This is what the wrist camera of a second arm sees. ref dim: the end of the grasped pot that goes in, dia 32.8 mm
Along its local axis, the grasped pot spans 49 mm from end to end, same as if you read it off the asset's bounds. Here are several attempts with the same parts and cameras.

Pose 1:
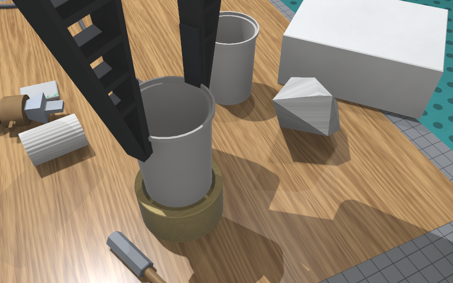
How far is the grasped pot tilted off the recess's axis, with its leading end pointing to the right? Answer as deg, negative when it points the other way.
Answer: 0

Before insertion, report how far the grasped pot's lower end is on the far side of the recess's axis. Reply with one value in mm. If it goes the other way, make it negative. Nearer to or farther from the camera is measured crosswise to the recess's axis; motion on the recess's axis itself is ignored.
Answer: 0.0

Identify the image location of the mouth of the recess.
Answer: x=178, y=180

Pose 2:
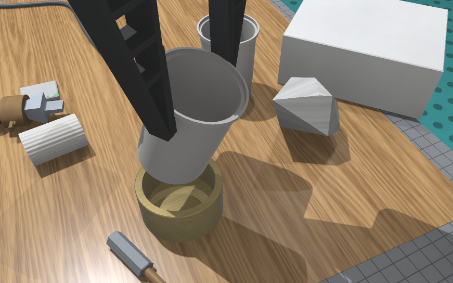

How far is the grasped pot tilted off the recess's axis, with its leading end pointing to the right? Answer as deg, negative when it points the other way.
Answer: -17

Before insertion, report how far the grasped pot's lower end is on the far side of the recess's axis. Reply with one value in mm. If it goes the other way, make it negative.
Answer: 2.8

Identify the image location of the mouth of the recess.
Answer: x=178, y=180
